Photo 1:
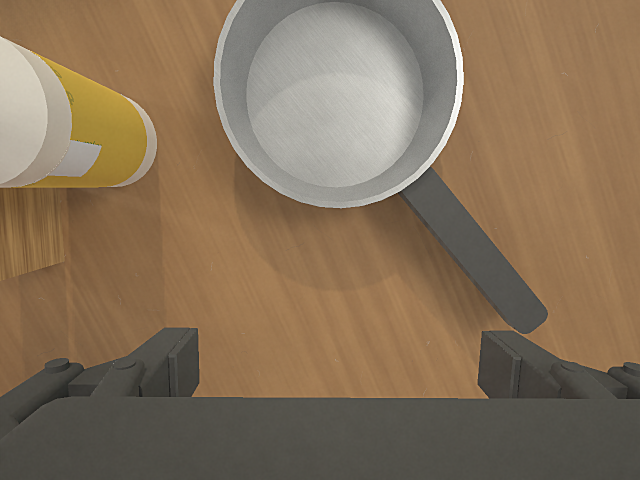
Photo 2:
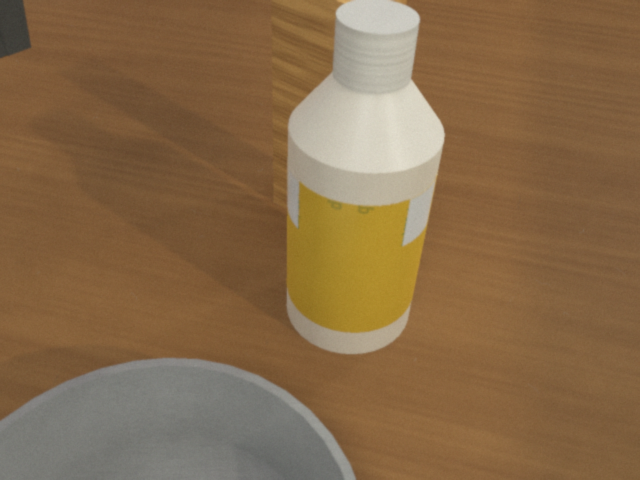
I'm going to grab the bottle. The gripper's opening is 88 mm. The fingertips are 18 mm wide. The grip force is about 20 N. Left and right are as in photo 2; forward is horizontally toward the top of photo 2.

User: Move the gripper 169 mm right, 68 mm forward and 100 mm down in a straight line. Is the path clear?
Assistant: No
